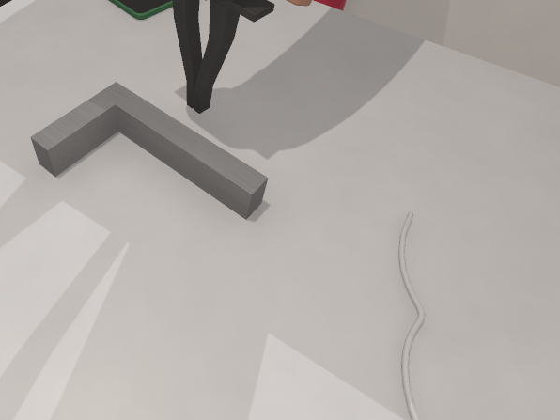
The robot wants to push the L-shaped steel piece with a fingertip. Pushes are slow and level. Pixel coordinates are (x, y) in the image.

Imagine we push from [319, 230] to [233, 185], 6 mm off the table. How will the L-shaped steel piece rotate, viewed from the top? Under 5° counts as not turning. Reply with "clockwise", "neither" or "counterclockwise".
neither
